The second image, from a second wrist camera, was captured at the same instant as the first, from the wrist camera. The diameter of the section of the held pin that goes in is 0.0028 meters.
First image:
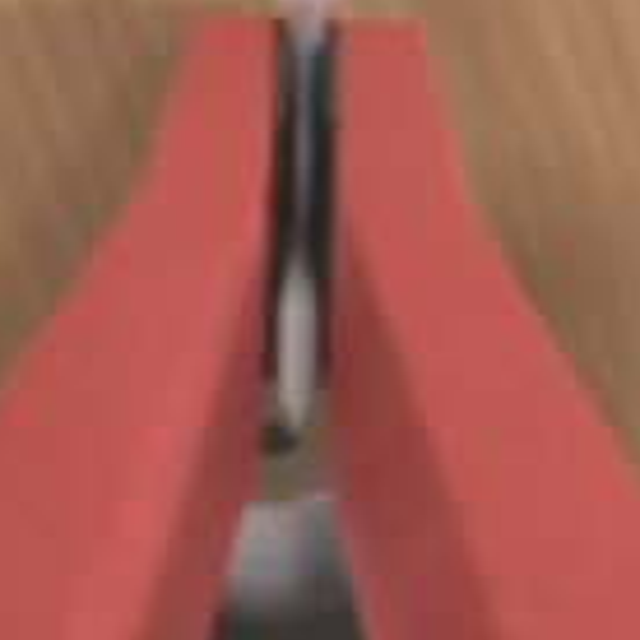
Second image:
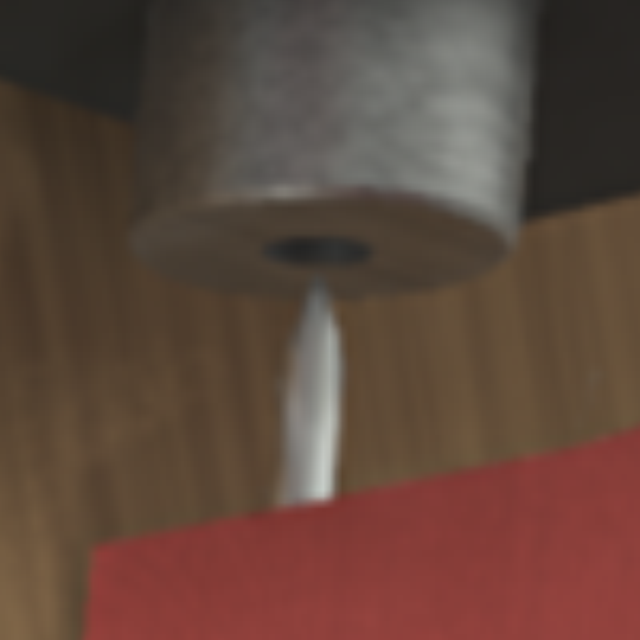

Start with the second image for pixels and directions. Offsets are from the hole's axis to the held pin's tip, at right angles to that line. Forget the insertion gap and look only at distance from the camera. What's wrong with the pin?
Too close to the camera.
